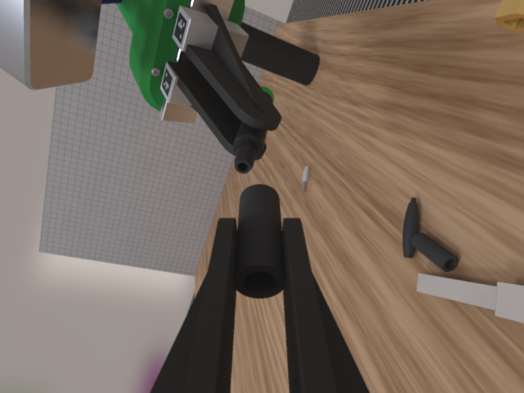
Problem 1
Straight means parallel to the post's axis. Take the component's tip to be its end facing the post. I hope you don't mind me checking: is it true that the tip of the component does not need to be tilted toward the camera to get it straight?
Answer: No

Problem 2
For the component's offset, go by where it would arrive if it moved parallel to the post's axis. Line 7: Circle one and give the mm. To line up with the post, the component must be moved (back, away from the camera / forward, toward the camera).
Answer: Back, away from the camera, 2.2 mm

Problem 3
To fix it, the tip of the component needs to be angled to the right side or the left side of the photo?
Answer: It needs to be angled to the right side.

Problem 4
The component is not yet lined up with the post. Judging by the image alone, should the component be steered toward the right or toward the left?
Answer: Toward the left

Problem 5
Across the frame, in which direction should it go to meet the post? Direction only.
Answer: left
